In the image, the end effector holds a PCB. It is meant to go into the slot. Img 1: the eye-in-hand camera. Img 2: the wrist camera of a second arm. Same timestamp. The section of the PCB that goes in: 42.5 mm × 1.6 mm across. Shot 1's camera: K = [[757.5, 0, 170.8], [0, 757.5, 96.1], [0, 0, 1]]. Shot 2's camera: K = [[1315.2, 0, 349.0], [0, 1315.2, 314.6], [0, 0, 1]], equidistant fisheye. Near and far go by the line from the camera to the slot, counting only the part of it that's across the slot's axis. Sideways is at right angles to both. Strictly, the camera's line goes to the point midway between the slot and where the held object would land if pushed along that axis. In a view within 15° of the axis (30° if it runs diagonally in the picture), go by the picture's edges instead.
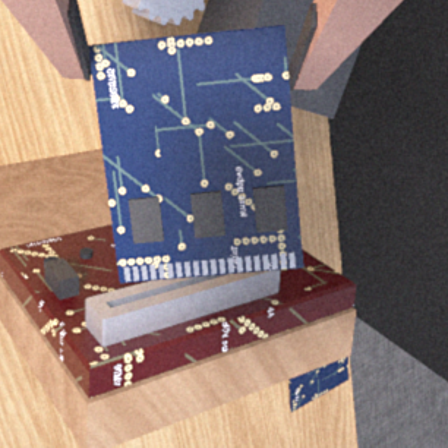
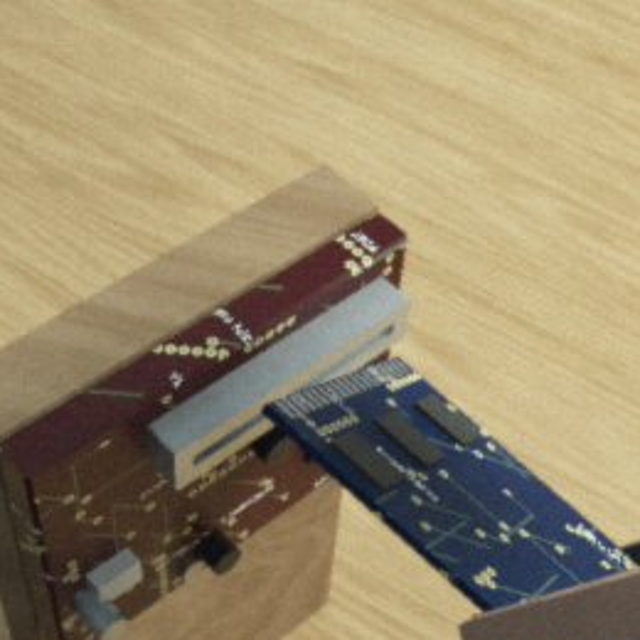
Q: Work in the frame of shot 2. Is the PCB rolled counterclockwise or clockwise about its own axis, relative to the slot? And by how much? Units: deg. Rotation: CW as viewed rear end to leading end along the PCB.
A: Clockwise, 33°
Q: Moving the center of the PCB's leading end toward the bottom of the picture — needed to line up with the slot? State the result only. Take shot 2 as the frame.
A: Yes
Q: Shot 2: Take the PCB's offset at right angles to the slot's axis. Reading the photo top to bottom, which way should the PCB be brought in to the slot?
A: Toward the bottom
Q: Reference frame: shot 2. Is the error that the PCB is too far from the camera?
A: No
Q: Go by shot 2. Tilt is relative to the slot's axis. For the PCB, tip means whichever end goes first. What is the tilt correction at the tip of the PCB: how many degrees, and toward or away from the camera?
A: 10° away from the camera
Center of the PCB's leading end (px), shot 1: (211, 274)
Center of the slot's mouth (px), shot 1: (187, 282)
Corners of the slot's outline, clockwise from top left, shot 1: (105, 302), (255, 260), (262, 264), (110, 308)
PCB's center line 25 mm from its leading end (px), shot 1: (200, 171)
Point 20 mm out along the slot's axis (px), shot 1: (191, 208)
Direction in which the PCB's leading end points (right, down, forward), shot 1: [0.11, 0.97, 0.21]
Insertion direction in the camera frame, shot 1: [-0.04, 0.96, 0.29]
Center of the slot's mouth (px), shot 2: (298, 392)
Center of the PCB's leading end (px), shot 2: (334, 380)
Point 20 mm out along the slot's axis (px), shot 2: (383, 469)
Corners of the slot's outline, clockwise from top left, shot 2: (193, 457), (394, 322), (392, 333), (193, 467)
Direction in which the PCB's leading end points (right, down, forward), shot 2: [-0.72, -0.62, 0.29]
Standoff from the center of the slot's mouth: 7.5 mm
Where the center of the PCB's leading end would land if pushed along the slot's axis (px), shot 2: (302, 352)
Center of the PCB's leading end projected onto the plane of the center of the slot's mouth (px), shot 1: (209, 302)
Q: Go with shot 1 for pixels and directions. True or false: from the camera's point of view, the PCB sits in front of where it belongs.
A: True
